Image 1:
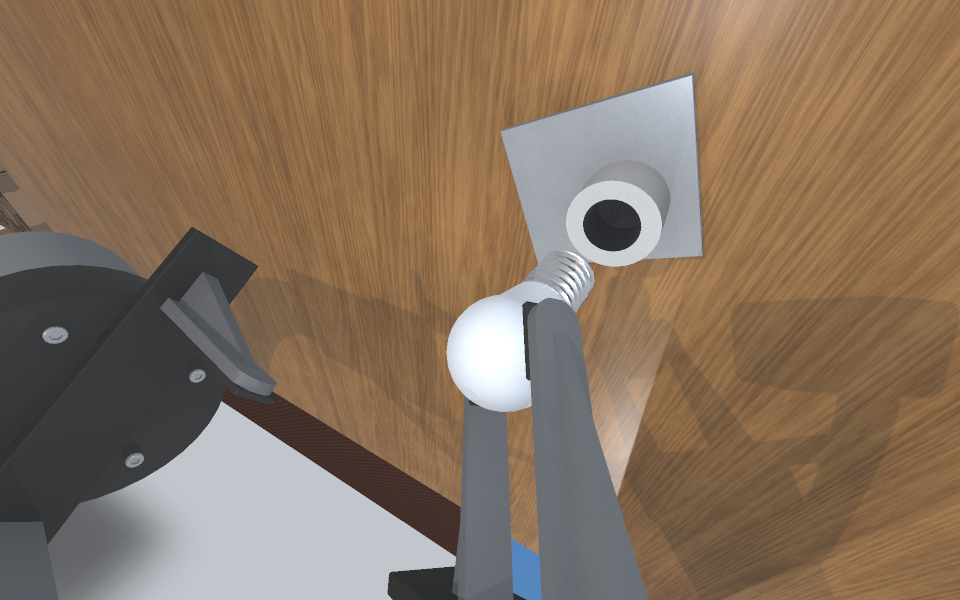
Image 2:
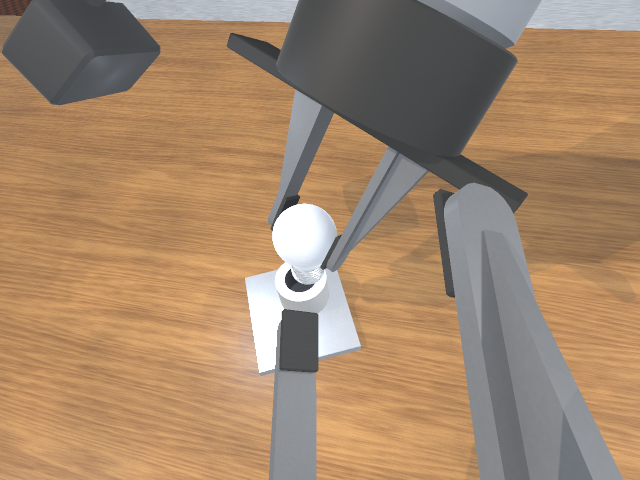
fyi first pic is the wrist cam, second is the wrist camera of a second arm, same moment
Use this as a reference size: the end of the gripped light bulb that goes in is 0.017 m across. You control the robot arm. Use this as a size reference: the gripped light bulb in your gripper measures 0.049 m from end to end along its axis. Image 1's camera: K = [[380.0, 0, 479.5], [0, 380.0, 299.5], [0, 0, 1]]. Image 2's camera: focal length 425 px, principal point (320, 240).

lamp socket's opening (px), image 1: (611, 226)
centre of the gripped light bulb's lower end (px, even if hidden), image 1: (568, 272)
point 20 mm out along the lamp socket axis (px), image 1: (594, 257)
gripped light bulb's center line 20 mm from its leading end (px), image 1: (534, 314)
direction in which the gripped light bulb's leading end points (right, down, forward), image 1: [0.57, -0.59, 0.57]
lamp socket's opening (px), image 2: (300, 278)
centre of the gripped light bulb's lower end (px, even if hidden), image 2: (308, 269)
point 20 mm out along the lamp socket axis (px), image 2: (295, 257)
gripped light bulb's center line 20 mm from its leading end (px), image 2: (306, 251)
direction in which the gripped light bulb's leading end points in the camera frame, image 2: [0.02, 0.48, 0.88]
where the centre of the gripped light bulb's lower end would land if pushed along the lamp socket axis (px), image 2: (312, 289)
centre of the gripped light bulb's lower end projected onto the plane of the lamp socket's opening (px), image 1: (586, 242)

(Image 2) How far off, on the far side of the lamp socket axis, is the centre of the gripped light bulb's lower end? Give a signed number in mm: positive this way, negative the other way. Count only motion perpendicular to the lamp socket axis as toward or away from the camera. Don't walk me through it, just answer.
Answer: -8

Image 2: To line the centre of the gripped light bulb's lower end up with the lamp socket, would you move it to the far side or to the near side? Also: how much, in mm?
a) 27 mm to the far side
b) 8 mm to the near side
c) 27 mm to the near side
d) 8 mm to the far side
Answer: d

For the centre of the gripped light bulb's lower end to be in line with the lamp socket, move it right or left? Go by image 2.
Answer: left

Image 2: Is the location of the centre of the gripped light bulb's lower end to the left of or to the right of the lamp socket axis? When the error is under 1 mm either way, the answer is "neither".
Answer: right

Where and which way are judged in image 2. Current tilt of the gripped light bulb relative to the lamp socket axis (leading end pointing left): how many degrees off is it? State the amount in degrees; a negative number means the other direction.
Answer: 2

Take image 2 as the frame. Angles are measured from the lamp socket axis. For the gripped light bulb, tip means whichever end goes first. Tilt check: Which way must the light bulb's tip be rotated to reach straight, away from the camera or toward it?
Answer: The tip must be rotated 9° toward the camera.

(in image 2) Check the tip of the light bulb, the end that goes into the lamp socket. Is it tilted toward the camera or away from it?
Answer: Away from it

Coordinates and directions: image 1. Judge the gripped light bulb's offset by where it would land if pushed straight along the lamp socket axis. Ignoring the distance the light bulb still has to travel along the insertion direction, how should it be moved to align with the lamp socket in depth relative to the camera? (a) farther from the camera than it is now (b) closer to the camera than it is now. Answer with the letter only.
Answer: b
